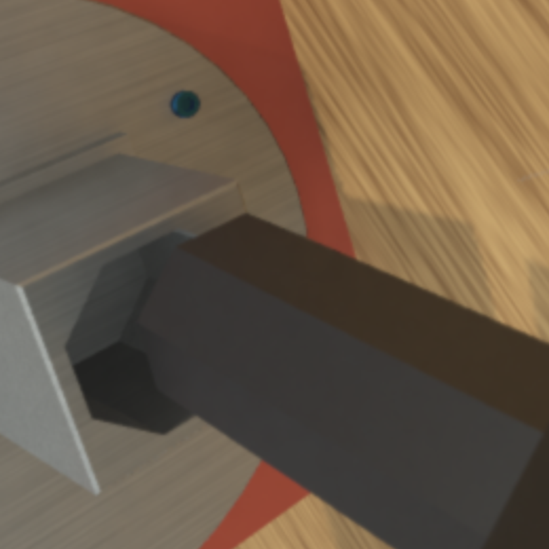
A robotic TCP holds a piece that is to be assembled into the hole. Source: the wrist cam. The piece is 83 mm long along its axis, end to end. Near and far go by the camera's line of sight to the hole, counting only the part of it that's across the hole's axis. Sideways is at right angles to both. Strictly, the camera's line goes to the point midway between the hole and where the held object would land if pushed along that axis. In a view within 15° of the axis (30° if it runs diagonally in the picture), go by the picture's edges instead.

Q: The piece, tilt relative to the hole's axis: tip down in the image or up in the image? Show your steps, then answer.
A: Tip at (233, 309)
30 mm back along its center line: (397, 398)
If it were straight, that would be at (397, 368)
The difference has a component of 27.8 px down in the image
At about 11.2 px/mm, that's 27.8 / 11.2 = 2.5 mm
Its back end leans asin(2.5 / 30) = 5° that way, so its tip points up in the image
Answer: up
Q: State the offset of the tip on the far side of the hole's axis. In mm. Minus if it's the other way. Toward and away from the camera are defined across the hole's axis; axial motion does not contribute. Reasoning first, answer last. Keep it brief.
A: Tip at (233, 309), hole at (171, 331)
Gap along the axis ≈ 9.3 mm
Pushed straight in, it lands at (192, 294)
Its miss has a component of 1.9 px farther from the camera
Scale that way ≈ 7.79 px/mm
Offset = 1.9 / 7.79 = 0.2 mm
Answer: +0.2
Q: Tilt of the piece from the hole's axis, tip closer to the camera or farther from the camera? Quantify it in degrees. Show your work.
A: If it were straight, the piece would be seen about 32° from end-on
It's seen about 35° from end-on
Its back end leans 35 - 32 = 3° farther from the camera, so its tip points closer to the camera
Answer: 3 degrees closer
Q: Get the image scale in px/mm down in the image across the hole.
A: 9.4
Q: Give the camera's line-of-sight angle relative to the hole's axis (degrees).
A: 30
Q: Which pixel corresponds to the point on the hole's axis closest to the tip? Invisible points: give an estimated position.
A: (212, 348)
